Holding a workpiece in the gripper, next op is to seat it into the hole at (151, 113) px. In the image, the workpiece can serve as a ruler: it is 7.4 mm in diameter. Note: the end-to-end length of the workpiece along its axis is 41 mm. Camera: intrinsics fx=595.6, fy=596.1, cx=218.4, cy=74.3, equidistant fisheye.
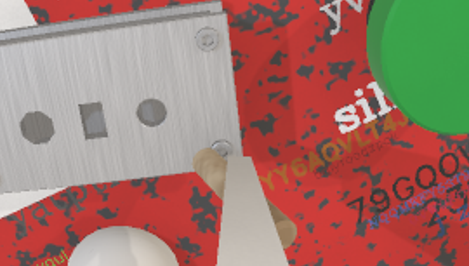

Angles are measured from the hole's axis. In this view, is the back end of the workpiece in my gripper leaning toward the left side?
No
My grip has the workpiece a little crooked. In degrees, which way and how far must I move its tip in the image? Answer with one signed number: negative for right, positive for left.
-20°
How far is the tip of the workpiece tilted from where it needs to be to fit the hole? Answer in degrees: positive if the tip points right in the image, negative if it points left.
-20°
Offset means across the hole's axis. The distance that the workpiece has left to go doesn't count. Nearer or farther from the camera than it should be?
farther
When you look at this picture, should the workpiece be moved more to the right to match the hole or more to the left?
left
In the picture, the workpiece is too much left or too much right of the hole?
Too much right
